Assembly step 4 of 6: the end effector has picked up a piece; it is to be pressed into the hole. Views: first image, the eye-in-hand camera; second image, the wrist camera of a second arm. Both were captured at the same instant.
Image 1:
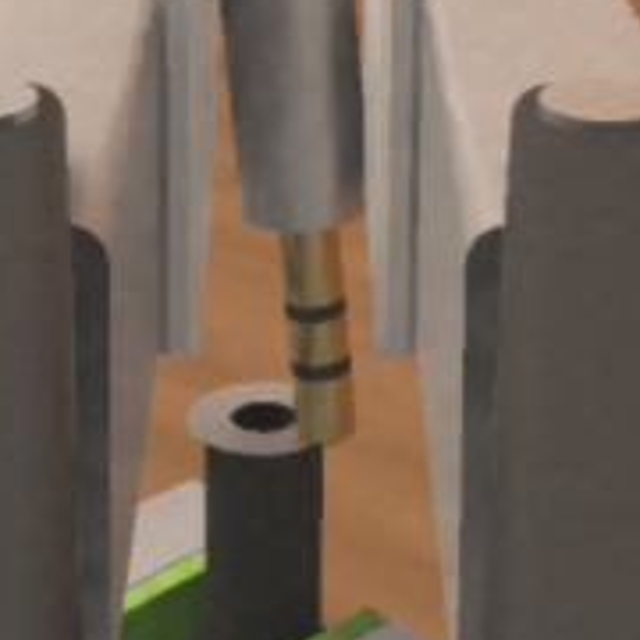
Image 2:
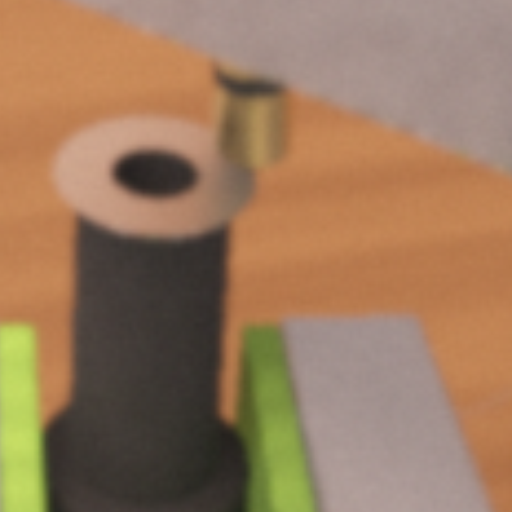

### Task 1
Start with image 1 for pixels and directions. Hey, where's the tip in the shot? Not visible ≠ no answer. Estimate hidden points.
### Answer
(327, 436)
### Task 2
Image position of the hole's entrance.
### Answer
(263, 417)
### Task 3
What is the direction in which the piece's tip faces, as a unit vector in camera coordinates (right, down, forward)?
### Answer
[0.08, 0.98, 0.16]
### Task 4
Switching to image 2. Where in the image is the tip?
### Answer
(252, 152)
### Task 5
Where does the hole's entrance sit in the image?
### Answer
(154, 174)
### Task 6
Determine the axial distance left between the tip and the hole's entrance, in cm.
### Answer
0.03
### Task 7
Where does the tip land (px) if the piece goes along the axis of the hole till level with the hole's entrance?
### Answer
(252, 157)
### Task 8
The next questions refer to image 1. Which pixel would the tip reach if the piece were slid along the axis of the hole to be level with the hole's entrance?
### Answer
(327, 441)
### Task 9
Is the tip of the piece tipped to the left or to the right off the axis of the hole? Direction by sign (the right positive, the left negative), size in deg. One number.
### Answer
5
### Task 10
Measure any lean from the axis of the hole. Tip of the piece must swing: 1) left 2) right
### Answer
1
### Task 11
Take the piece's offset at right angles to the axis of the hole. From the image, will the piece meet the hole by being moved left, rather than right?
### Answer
Yes
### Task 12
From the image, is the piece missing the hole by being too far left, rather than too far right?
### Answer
No
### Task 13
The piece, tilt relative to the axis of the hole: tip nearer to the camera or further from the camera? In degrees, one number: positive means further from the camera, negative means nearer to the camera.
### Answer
0
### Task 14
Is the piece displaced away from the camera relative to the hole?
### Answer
No
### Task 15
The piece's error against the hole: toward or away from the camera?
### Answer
Toward
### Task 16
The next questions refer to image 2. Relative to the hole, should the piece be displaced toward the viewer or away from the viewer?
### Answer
Toward the viewer
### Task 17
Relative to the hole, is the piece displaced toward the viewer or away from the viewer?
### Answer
Away from the viewer
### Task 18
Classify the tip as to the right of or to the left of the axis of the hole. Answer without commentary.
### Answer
right
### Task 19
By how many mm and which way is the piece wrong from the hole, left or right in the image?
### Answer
4.3 mm right
